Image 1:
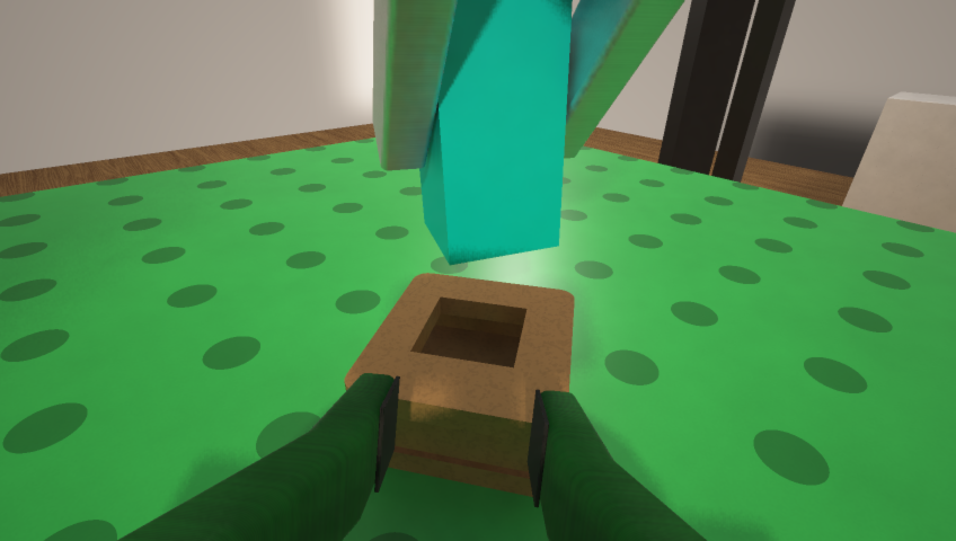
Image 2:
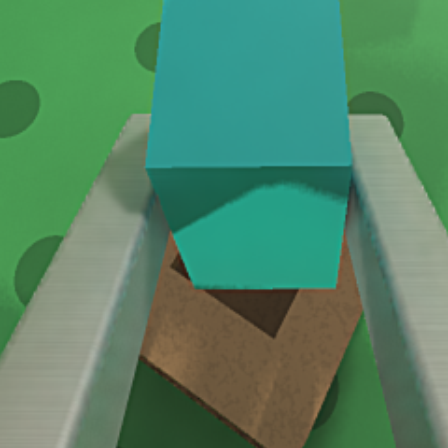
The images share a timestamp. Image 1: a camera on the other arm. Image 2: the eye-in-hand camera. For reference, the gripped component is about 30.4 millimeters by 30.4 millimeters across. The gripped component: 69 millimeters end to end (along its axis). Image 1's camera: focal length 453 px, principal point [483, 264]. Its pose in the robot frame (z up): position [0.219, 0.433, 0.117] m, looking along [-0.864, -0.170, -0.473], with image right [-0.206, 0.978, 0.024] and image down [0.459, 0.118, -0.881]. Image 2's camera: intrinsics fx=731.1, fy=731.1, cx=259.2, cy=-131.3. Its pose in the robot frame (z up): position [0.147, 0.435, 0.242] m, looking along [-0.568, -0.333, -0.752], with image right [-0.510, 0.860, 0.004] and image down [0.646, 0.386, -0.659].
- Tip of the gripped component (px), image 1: [487, 233]
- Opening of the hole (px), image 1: [473, 328]
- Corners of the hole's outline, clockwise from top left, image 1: [440, 296], [527, 308], [513, 367], [410, 351]
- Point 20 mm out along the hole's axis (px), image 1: [473, 275]
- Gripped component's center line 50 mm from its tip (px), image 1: [482, 40]
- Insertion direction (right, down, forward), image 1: [-0.02, 0.88, 0.47]
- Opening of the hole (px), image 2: [252, 244]
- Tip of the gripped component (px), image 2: [265, 214]
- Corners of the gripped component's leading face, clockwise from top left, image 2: [203, 149], [327, 148], [335, 288], [194, 289]
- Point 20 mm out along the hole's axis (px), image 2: [252, 221]
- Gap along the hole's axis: 34.7 mm
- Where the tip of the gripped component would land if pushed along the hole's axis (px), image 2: [263, 254]
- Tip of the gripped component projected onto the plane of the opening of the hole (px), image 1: [484, 331]

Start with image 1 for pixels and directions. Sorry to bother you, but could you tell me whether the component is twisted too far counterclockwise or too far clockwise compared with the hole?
Counterclockwise

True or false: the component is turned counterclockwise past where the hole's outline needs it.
True

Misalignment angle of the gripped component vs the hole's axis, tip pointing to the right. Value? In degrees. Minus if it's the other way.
3.0

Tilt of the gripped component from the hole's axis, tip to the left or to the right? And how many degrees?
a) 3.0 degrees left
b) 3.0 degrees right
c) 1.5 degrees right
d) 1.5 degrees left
b

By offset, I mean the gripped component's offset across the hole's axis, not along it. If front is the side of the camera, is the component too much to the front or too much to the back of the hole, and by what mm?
Too much to the front, 1.4 mm.

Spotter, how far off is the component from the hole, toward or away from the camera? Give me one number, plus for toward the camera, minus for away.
+1.4 mm

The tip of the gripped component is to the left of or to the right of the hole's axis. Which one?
Right

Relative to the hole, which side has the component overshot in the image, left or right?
Right

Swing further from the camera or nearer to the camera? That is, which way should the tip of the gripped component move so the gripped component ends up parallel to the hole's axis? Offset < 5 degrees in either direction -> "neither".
neither

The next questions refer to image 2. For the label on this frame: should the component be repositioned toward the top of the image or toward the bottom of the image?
Top

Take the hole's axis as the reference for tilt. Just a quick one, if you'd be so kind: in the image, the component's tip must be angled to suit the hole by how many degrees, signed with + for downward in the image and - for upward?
-1.6°

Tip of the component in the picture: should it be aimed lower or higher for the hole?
higher
